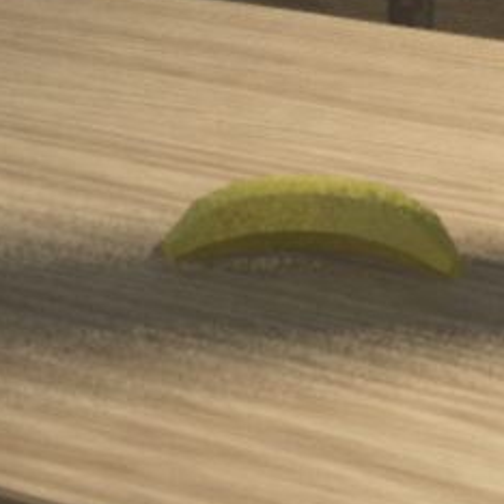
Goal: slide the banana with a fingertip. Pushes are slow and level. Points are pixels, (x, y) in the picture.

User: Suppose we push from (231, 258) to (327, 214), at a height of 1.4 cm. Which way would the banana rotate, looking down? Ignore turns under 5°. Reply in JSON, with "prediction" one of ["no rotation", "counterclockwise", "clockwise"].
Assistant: {"prediction": "clockwise"}
